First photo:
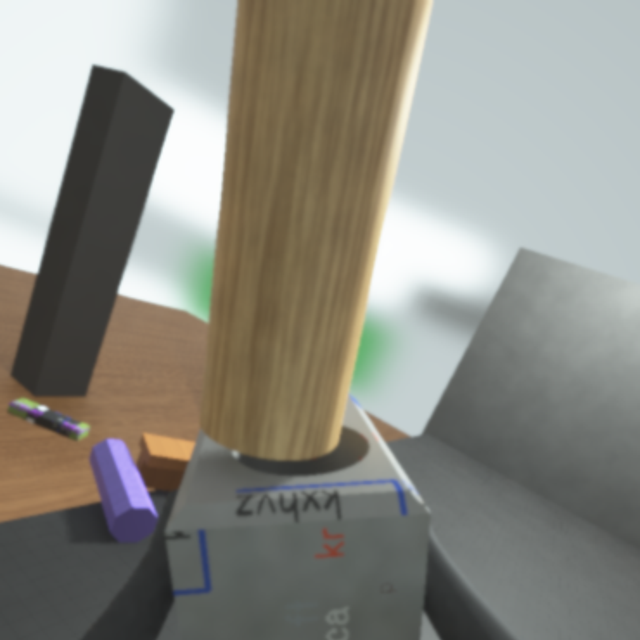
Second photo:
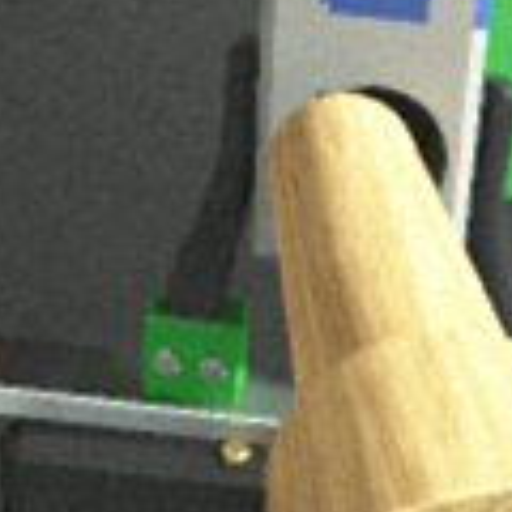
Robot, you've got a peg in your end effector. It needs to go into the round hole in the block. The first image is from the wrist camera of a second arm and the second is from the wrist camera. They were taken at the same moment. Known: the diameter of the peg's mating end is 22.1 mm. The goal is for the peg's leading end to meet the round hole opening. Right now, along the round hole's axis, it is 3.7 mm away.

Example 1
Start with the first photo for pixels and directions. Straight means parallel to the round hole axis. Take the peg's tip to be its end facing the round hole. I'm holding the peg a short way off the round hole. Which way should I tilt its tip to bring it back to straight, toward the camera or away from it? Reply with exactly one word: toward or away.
toward
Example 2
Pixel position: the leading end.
[269, 426]
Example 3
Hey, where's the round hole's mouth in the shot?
[301, 444]
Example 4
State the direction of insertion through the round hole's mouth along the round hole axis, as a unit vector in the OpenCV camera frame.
[0.03, 0.94, 0.34]
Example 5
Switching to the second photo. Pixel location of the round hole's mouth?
[376, 157]
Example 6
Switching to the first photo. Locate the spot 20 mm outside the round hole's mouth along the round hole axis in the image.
[297, 322]
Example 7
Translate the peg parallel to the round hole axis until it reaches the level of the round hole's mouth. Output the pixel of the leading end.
[271, 448]
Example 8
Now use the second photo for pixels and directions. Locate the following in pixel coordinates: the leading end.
[341, 165]
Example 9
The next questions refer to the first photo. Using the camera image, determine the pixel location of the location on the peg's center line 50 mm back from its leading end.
[327, 47]
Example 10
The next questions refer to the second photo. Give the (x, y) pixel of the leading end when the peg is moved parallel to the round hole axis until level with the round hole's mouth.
[343, 158]
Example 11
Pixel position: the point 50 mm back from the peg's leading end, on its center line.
[385, 313]
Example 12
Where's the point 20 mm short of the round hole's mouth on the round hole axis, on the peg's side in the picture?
[368, 196]
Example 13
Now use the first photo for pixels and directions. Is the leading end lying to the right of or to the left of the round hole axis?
left
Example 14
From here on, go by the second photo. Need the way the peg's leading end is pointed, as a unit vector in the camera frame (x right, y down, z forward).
[-0.23, -0.47, 0.85]
